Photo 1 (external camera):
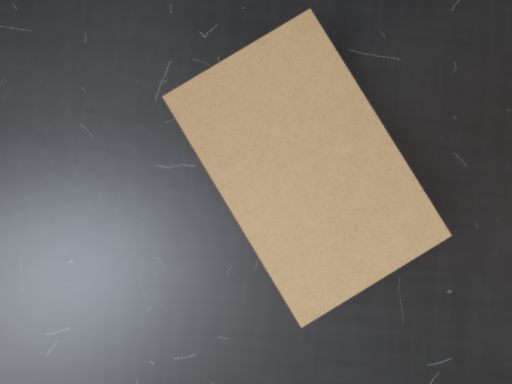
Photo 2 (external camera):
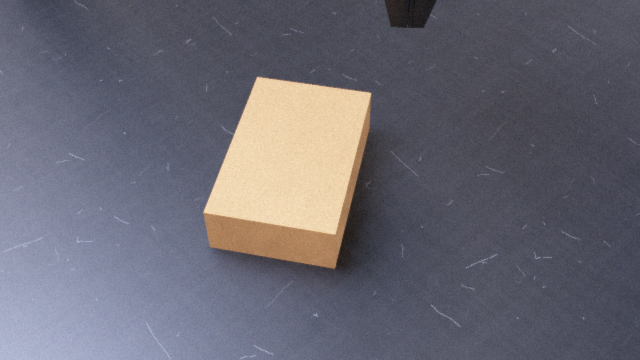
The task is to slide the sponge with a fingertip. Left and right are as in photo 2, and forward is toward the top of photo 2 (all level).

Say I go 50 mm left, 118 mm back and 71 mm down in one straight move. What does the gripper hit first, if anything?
The sponge
